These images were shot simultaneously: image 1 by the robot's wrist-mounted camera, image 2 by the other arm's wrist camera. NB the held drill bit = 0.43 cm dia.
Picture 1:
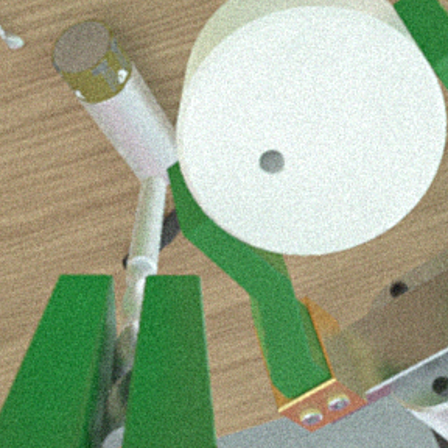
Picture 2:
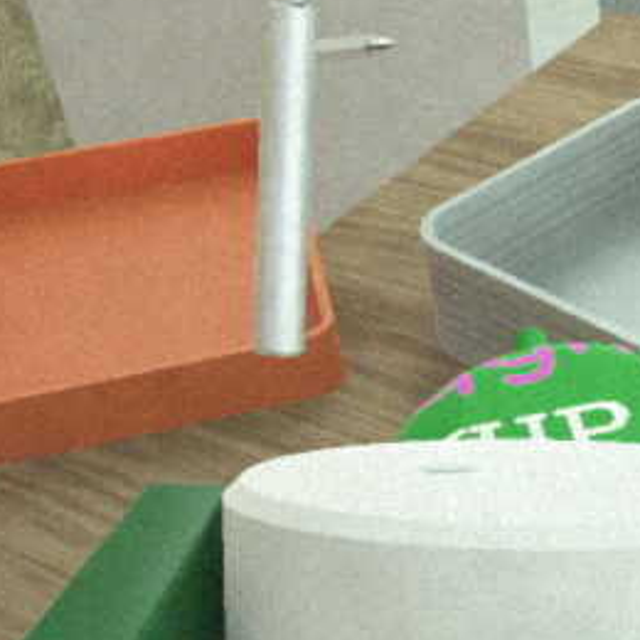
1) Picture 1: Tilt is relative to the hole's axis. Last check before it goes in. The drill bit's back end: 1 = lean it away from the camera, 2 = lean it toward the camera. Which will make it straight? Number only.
1

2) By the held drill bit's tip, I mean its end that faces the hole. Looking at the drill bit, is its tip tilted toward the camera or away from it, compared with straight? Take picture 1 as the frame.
away

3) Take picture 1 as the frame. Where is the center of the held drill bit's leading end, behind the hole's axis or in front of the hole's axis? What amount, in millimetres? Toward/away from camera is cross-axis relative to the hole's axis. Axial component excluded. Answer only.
2.3 mm behind

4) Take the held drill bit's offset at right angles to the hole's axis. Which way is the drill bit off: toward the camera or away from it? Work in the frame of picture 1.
Away from the camera, 2.3 mm.

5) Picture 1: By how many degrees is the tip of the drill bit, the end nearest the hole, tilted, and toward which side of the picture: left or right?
2° to the left

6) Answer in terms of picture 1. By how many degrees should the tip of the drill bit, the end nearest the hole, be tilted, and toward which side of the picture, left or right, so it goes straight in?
2° to the right

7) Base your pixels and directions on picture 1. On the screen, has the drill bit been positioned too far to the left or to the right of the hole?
It has been positioned too far to the left.
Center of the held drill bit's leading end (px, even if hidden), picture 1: (153, 185)
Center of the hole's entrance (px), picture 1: (271, 162)
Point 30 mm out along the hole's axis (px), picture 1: (277, 248)
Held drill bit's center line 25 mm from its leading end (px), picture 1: (143, 256)
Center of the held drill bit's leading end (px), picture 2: (277, 354)
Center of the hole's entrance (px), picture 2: (445, 468)
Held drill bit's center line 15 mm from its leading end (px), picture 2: (284, 178)
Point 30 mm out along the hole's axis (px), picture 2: (447, 72)
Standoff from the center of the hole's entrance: 7.8 mm
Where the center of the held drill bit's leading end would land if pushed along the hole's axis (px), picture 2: (278, 445)
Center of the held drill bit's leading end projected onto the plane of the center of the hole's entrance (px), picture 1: (157, 166)

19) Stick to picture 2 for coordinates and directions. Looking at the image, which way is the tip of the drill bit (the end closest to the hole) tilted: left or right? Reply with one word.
left

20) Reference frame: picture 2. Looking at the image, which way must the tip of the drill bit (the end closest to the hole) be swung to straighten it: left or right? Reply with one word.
right
